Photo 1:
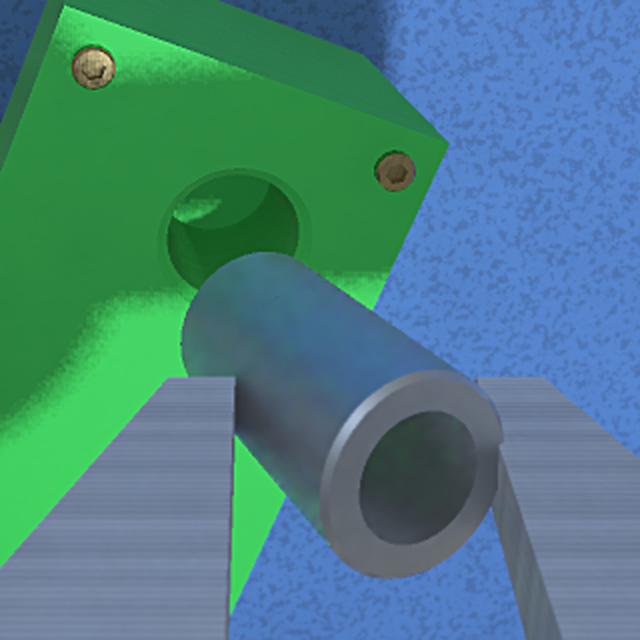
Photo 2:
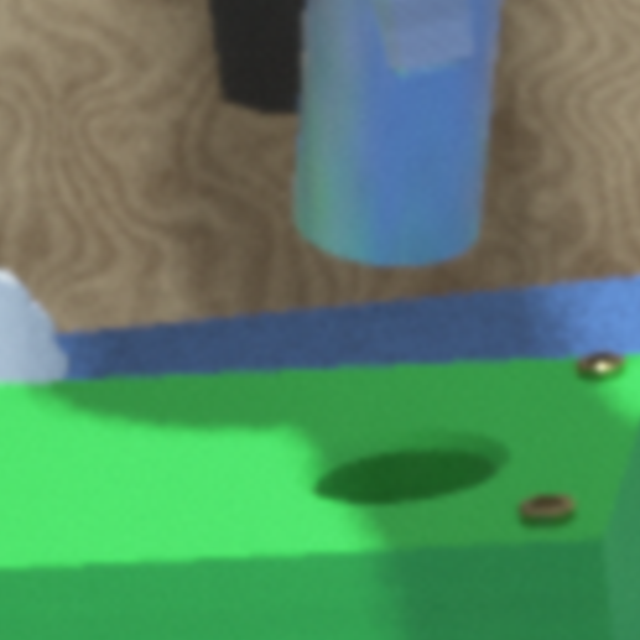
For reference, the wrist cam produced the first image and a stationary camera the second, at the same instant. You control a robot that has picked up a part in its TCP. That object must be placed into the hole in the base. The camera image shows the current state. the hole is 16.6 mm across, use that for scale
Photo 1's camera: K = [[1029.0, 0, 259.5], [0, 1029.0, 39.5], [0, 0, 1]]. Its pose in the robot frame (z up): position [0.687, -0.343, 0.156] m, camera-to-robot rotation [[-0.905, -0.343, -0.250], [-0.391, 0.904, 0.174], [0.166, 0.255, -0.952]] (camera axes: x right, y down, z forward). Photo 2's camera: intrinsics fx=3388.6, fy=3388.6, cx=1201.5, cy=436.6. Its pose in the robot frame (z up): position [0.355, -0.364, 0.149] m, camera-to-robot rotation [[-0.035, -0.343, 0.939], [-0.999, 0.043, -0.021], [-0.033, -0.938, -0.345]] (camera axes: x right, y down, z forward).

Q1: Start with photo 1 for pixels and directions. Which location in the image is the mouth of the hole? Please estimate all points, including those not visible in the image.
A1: (235, 241)
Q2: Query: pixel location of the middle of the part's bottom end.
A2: (256, 330)
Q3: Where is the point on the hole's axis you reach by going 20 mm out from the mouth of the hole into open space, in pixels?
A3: (262, 326)
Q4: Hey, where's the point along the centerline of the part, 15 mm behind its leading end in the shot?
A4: (326, 393)
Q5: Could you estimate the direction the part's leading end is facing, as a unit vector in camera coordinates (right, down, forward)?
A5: [-0.41, -0.11, 0.90]
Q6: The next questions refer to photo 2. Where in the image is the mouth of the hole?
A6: (403, 466)
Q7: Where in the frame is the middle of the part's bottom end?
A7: (386, 221)
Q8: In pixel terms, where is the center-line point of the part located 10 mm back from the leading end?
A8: (394, 122)
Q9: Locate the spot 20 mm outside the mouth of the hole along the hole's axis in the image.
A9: (378, 258)
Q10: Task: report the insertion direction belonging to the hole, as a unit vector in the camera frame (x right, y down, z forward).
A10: [0.03, 0.94, 0.34]
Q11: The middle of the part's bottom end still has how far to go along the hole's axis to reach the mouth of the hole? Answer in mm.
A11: 23.0 mm
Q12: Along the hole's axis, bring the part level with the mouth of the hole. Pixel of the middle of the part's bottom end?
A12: (415, 459)
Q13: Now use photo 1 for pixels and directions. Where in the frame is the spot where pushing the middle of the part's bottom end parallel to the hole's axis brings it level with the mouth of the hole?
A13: (226, 232)
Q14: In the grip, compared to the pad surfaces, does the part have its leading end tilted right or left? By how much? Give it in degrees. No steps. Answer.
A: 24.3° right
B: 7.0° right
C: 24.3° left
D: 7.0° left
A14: C
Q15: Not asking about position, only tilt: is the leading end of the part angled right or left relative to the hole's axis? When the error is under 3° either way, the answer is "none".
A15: Left
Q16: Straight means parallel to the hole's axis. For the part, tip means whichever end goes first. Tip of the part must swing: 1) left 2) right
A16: 2
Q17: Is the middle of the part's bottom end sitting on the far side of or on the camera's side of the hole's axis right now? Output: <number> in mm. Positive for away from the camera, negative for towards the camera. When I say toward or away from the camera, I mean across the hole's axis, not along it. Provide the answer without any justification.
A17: -1.6
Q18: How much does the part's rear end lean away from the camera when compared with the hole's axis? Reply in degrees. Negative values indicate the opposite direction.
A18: -3.0
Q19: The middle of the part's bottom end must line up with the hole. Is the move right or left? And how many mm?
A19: 0.7 mm right
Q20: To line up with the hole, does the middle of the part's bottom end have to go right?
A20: Yes
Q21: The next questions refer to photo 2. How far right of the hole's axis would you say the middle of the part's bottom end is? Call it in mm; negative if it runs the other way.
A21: 1.1
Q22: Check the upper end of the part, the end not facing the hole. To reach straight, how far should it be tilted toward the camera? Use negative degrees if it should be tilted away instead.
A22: -13.4°
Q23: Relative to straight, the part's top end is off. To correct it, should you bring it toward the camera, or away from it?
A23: away
